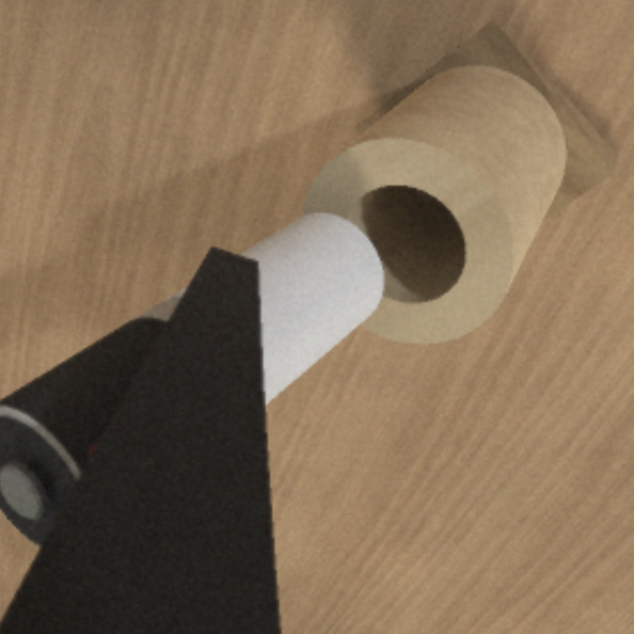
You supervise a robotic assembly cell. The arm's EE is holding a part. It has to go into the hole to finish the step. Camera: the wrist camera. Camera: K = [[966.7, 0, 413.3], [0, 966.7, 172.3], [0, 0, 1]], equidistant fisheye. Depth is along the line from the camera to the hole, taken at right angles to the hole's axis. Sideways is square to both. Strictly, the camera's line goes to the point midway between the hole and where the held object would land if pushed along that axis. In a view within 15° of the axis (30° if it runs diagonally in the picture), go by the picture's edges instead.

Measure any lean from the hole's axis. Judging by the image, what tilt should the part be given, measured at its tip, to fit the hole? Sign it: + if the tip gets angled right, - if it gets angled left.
-7°
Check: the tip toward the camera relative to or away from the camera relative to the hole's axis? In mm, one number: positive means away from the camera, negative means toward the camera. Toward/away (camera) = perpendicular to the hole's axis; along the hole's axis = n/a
7.0
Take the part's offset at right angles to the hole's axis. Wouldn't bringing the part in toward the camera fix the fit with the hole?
Yes
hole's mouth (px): (403, 245)
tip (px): (331, 269)
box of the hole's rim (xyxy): [344, 185, 466, 302]
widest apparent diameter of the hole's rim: 128 px
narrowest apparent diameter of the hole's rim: 110 px
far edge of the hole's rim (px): (368, 285)
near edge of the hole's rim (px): (441, 202)
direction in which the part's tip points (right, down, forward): [0.42, -0.28, 0.86]
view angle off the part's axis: 38°
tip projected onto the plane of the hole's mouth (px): (342, 257)
